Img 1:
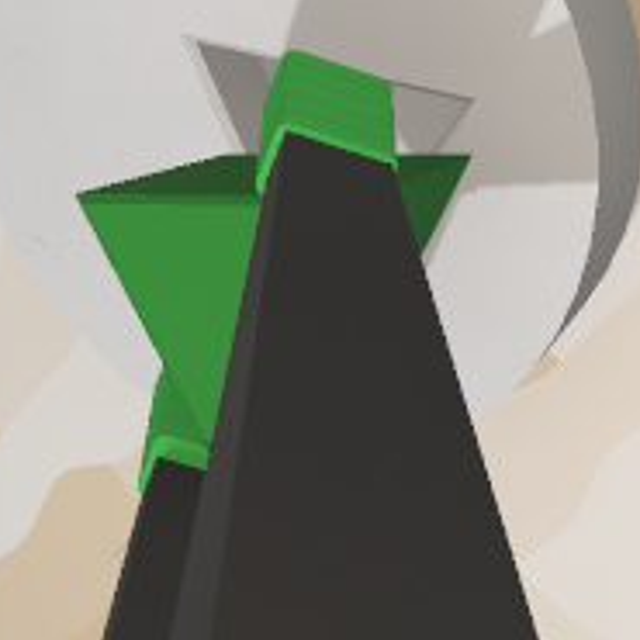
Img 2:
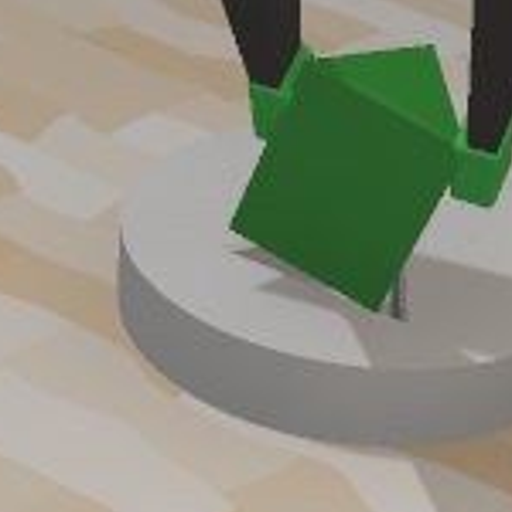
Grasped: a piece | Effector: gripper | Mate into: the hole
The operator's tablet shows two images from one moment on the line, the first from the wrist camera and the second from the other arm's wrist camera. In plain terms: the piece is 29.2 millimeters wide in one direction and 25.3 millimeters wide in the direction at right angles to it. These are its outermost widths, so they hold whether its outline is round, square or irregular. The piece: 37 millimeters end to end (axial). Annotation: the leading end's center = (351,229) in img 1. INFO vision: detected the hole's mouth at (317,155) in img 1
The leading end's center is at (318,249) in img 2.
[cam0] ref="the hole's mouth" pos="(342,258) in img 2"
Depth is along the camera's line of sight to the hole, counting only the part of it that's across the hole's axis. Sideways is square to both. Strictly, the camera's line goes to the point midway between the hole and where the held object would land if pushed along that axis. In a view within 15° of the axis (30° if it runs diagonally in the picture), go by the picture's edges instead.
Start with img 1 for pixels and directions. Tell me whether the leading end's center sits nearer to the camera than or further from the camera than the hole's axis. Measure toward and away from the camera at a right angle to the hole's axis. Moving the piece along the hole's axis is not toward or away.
Nearer

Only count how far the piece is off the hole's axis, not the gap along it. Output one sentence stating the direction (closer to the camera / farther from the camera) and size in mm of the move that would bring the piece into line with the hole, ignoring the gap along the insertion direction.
Move it 2.2 mm farther from the camera.
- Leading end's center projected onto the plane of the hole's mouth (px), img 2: (314,278)
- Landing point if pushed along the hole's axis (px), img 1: (375,209)
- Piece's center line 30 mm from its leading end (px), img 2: (386,115)

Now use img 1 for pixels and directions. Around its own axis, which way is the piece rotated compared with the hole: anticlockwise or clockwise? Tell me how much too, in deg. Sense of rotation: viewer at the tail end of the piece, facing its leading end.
Anticlockwise, 11°

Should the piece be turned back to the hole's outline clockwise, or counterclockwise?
clockwise
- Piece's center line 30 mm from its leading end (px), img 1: (247,278)

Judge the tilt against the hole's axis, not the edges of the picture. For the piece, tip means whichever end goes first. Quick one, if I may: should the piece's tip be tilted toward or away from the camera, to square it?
Toward

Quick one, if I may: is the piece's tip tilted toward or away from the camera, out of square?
Away
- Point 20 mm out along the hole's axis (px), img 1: (224,220)
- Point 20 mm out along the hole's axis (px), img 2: (355,160)
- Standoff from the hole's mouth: 5.9 mm

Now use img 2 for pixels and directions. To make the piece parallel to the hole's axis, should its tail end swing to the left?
Yes
